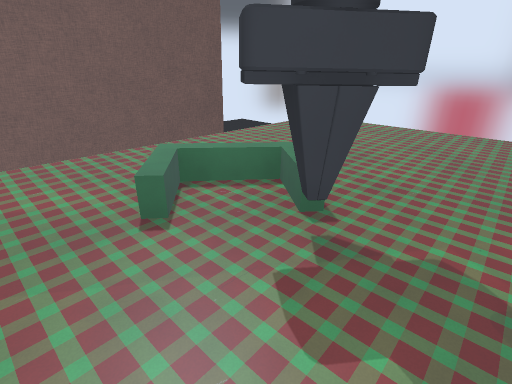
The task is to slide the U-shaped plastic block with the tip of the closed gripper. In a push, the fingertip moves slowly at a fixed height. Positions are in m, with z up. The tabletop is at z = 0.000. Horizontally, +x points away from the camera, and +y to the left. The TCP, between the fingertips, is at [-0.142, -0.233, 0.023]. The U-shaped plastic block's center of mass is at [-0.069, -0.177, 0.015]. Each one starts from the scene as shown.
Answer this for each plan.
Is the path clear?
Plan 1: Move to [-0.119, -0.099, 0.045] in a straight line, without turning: Yes
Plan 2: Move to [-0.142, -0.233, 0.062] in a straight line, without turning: Yes
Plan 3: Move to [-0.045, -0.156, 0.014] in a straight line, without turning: No
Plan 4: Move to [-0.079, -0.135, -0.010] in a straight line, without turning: No
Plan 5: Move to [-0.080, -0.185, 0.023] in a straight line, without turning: Yes
